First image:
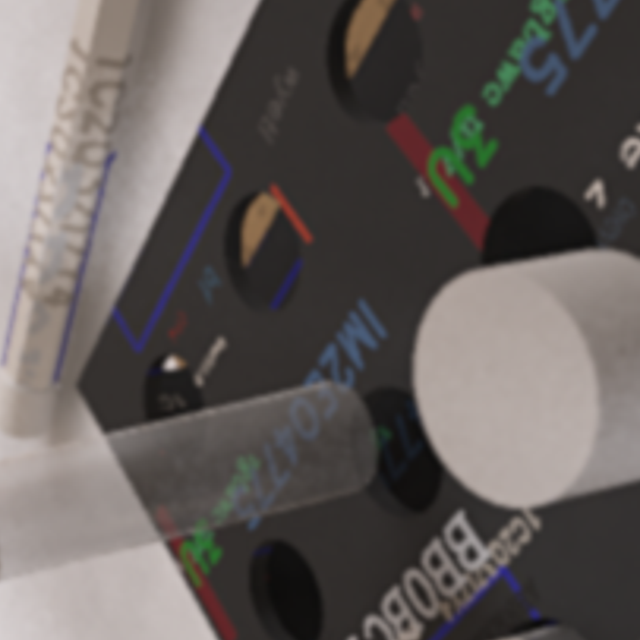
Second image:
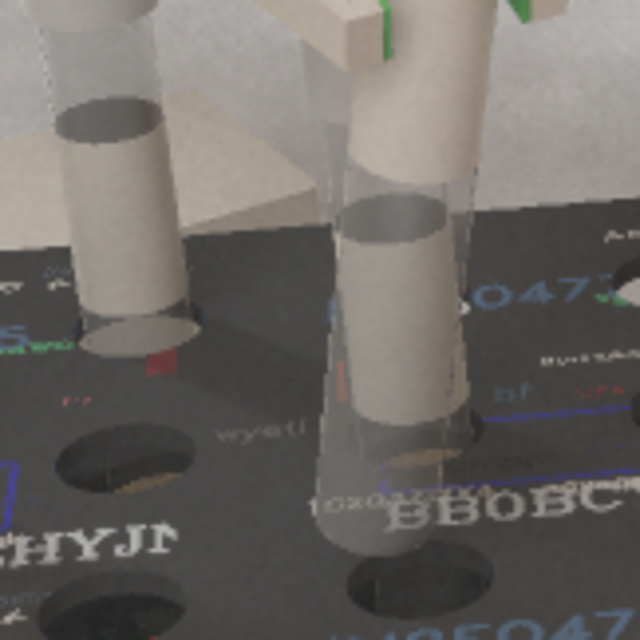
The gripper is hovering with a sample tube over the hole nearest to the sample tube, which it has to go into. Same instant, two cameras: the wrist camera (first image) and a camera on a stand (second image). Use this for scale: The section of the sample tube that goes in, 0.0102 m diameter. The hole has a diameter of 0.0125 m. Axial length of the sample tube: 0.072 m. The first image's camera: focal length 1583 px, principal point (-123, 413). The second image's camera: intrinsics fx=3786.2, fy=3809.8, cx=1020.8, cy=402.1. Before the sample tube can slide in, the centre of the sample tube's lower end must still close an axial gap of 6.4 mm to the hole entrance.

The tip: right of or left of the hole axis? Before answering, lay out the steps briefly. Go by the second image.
Tip at (374, 524), hole at (420, 579)
Gap along the axis ≈ 6.4 mm
Pushed straight in, it lands at (381, 589)
Its miss has a component of 39.7 px left
Scale that way ≈ 11.99 px/mm
Offset = 39.7 / 11.99 = 3.3 mm
So: left

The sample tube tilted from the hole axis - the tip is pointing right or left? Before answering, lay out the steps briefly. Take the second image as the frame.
Tip at (374, 524)
30 mm back along its center line: (407, 213)
If it were straight, that would be at (337, 199)
The difference has a component of 68.5 px right
At about 12.74 px/mm, that's 68.5 / 12.74 = 5.4 mm
Its back end leans asin(5.4 / 30) = 10° that way, so its tip points left
So: left

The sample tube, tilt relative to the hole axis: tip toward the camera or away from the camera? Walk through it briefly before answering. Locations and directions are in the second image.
If it were straight, the sample tube would be seen about 60° from end-on
It's seen about 55° from end-on
Its back end leans 60 - 55 = 5° toward the camera, so its tip points away from the camera
So: away

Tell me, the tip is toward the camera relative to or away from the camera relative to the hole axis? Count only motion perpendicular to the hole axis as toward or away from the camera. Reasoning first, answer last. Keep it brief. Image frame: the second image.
The second image: tip at (374, 524), hole at (420, 579)
The first image: tip at (350, 434), hole at (395, 452)
Let g be the gap along the axis, d the offset away from the second image's camera, and s the offset to the right in the second image
s ≈ -3.3 mm
In the second image it looks 5.0 mm out along the axis: 0.86 g + 0.52 d = 5.0
In the first image it looks -2.5 mm across the axis (down is positive): 0.86 d + 0.51 s = -2.5
Solving: g = 6.4 mm, d = -1.0 mm
So: toward

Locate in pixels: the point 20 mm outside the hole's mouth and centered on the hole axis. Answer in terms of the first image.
(217, 492)

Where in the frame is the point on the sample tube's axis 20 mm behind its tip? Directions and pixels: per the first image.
(145, 484)

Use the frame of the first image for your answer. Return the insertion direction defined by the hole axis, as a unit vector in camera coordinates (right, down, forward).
[0.91, -0.17, 0.38]

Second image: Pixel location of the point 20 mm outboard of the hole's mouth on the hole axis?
(398, 371)

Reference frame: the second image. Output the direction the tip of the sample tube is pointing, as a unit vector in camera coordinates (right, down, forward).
[-0.18, 0.84, 0.52]

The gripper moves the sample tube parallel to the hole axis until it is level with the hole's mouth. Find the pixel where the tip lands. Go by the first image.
(405, 422)
